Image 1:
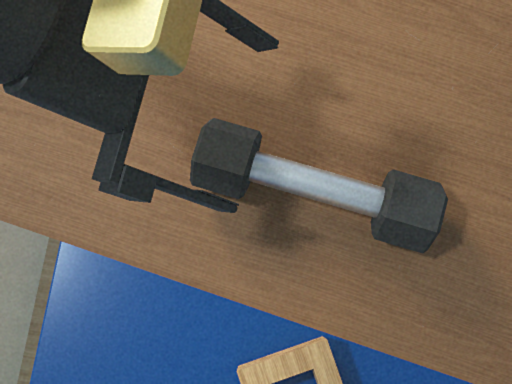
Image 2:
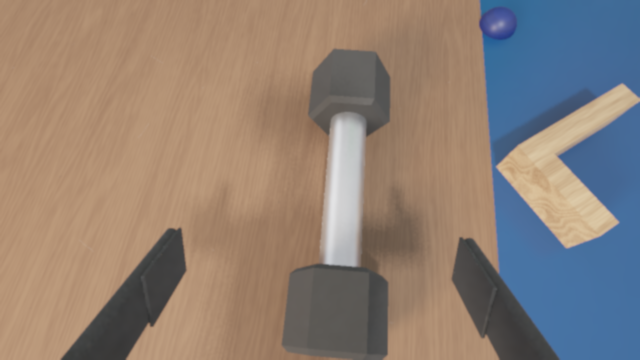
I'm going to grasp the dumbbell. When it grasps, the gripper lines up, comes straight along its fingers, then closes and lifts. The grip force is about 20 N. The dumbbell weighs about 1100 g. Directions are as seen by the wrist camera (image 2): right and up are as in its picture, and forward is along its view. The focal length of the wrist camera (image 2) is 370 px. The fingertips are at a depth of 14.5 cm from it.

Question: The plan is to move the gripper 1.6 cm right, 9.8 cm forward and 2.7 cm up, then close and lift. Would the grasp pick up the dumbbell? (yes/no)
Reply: yes

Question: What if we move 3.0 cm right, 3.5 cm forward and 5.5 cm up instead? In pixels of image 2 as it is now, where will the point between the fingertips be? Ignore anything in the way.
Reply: [381, 125]

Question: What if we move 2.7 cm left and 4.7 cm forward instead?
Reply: [268, 235]

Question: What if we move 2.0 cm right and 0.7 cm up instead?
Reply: [371, 235]

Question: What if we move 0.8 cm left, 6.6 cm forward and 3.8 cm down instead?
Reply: [305, 297]
